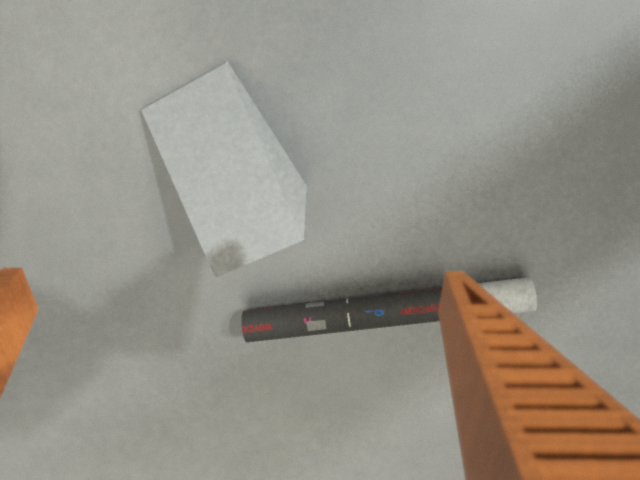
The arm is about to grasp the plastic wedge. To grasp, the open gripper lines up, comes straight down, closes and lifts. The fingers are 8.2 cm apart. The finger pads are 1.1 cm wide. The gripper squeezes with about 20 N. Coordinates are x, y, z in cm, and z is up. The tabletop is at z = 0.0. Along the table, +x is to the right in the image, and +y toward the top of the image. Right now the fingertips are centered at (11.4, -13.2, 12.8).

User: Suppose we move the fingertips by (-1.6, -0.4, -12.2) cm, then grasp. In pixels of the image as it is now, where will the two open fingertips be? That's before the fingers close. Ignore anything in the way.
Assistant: (124, 81) and (344, 82)

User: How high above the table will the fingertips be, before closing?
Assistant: 0.7 cm

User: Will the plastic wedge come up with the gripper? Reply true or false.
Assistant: false

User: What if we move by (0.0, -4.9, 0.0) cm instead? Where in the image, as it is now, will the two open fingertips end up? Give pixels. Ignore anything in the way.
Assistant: (88, 435) and (417, 438)

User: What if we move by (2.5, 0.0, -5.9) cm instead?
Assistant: (205, 151) and (497, 153)

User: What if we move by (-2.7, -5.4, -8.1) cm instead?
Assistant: (92, 253) and (315, 255)

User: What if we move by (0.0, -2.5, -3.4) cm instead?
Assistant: (109, 277) and (410, 279)

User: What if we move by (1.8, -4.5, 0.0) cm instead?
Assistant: (156, 426) and (490, 429)
